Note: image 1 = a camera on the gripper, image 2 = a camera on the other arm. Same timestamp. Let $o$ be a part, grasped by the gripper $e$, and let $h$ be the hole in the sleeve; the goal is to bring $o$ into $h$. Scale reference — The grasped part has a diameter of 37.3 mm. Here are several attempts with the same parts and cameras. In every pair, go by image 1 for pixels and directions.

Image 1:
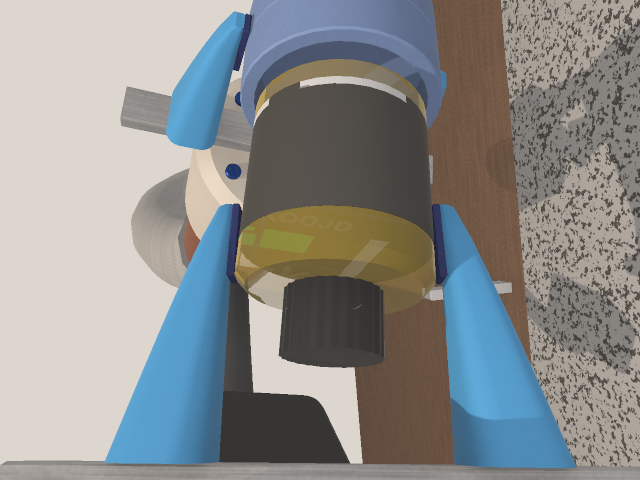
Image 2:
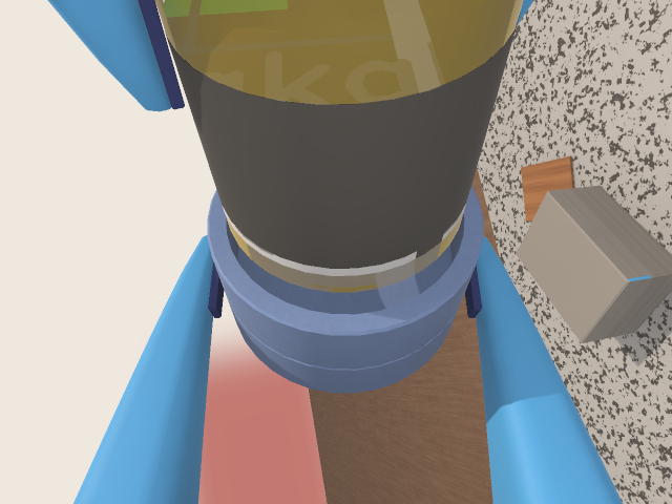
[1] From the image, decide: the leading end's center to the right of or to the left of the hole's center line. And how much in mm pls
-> 0 mm

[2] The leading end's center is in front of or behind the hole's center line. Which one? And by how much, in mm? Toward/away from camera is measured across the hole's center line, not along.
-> 0 mm

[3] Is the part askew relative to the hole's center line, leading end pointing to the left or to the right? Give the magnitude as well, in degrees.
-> 1 degree right

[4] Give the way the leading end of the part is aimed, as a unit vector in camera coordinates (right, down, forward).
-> [0.05, -0.91, 0.42]

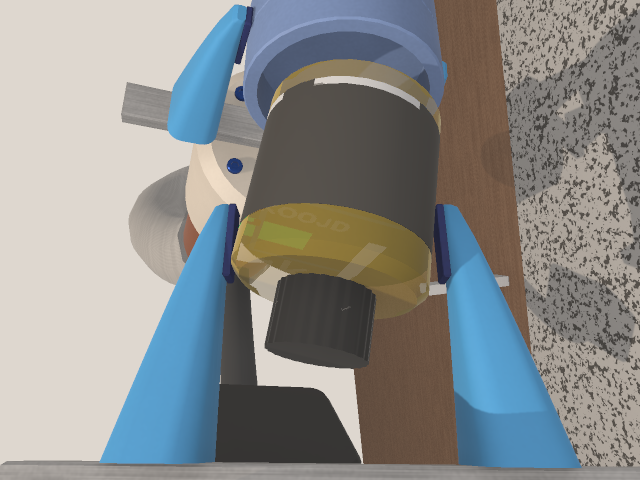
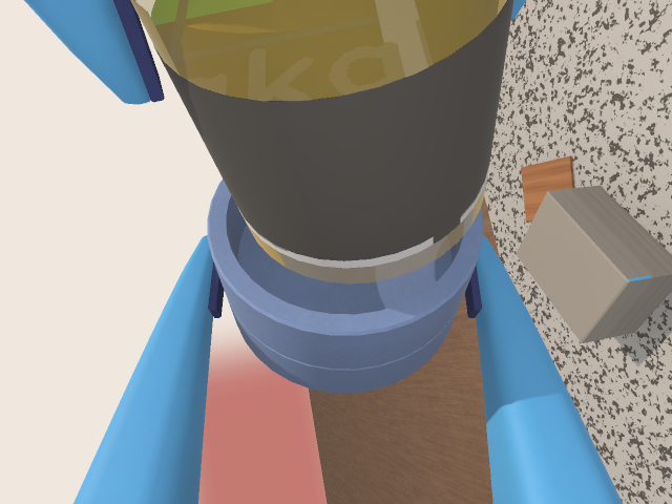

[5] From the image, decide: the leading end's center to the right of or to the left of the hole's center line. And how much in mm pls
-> 3 mm right

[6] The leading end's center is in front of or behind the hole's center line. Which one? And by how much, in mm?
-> 0 mm

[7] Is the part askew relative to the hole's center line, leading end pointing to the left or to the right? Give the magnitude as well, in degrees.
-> 9 degrees right

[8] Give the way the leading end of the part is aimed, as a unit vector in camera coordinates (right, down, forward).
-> [0.16, -0.90, 0.41]
